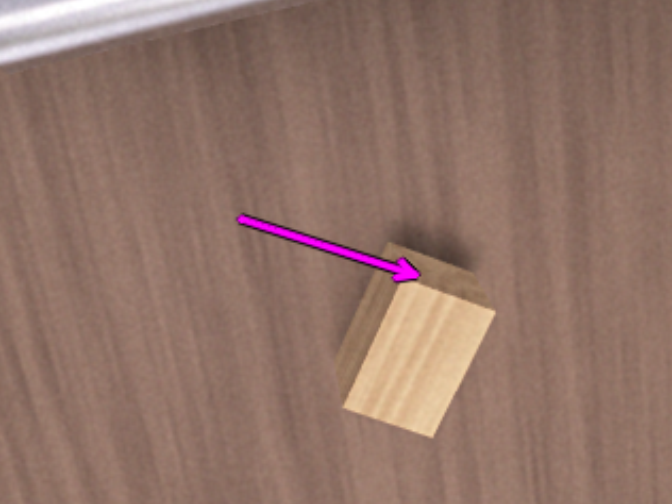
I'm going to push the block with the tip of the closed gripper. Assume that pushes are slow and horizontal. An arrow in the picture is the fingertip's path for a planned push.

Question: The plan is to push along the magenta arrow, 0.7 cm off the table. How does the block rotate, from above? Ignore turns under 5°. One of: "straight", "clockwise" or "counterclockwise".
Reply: clockwise
